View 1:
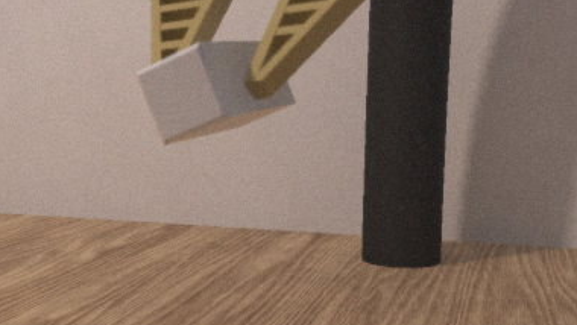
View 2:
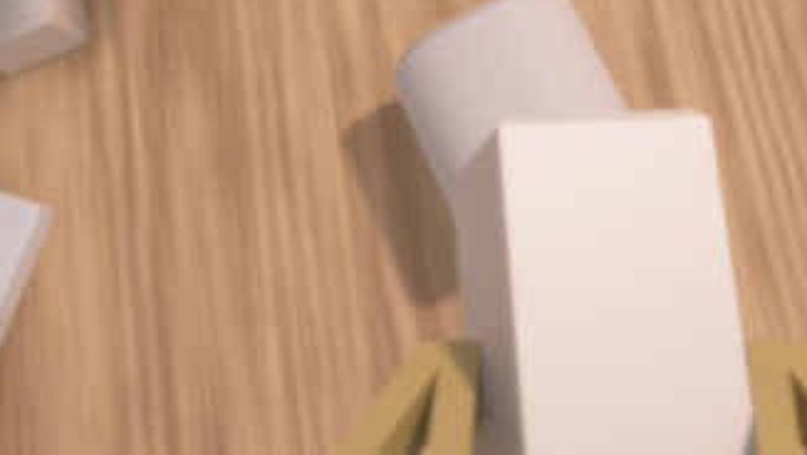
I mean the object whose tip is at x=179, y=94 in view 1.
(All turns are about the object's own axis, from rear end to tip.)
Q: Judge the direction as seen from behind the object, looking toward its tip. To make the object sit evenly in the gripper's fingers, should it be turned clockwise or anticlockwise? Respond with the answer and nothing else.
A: Anticlockwise

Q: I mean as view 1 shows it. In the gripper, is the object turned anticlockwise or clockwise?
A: Anticlockwise
